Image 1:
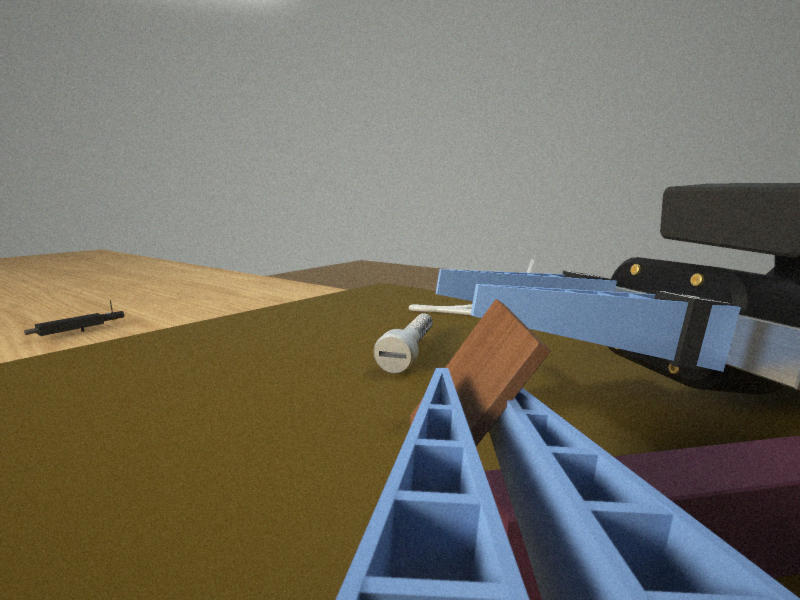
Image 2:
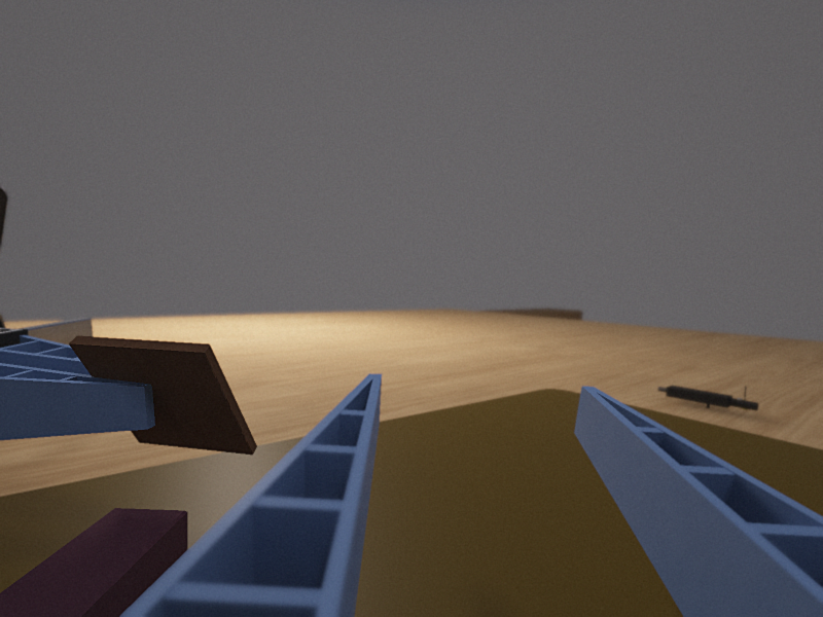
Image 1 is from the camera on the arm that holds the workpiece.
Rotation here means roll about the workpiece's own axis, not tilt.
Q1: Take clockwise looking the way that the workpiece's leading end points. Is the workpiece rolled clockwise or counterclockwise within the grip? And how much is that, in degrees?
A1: Clockwise, 30°
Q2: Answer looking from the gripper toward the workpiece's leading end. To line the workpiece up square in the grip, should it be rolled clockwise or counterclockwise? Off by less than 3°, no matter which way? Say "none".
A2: Counterclockwise
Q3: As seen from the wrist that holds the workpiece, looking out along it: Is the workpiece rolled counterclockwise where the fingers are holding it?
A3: No
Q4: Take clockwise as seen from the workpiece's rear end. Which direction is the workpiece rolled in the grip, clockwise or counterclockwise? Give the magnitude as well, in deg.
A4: Clockwise, 30°
